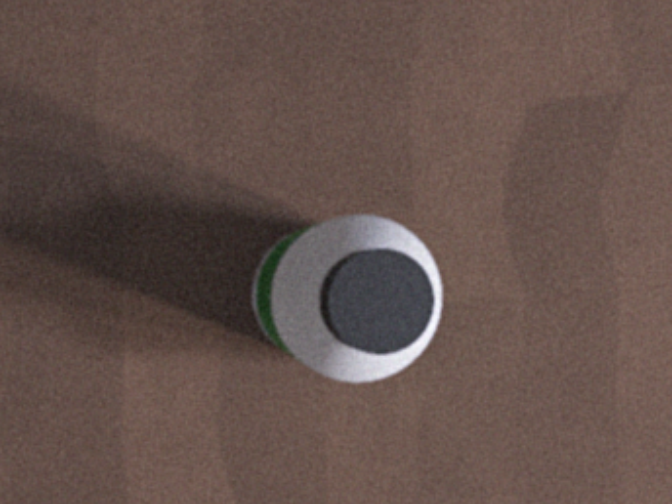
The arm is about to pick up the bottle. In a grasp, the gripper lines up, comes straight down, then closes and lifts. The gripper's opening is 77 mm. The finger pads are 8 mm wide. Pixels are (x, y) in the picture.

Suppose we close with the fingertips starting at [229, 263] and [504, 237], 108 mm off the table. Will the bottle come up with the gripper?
No
